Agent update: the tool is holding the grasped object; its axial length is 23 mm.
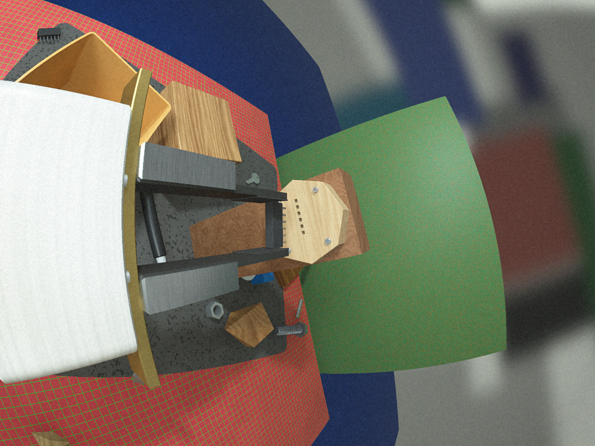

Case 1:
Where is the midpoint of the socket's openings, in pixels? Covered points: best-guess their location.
[299, 216]

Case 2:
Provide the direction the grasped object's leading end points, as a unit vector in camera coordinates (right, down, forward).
[0.44, 0.02, 0.90]

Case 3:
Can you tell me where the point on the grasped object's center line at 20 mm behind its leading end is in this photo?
[271, 224]

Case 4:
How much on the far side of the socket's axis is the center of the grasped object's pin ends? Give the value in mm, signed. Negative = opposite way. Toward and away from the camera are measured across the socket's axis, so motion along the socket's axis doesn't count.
8

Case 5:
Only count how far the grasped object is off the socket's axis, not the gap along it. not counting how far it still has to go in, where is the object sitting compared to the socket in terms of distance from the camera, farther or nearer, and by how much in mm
farther, 8 mm

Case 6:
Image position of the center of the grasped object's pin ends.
[285, 225]

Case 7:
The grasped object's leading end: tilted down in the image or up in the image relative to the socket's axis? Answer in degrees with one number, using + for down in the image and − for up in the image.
1.2

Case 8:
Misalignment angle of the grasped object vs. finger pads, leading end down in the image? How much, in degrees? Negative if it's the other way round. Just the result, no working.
1.7

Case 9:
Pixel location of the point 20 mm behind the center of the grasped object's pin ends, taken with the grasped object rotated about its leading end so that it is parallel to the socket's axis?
[270, 225]

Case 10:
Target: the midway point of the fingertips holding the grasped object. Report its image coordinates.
[274, 224]

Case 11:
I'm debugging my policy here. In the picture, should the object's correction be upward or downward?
Upward

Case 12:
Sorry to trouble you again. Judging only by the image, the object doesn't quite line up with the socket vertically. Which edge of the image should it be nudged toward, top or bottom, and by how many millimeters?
Top, 7 mm

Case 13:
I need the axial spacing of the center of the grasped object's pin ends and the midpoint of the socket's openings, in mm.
8 mm

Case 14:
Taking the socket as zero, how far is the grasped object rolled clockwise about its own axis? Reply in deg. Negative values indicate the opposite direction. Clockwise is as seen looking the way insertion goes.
12.9

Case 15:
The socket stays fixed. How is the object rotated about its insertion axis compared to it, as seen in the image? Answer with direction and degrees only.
clockwise 12.9 degrees

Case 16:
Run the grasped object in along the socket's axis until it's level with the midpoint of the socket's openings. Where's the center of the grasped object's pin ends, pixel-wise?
[290, 225]

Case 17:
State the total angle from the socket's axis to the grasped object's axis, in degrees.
2.3 degrees
